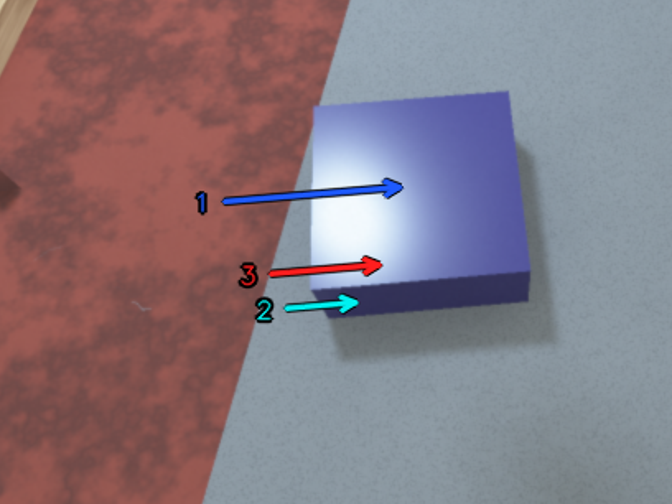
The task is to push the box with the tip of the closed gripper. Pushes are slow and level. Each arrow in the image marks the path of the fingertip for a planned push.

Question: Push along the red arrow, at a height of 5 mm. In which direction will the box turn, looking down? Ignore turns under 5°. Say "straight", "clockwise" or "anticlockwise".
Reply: anticlockwise
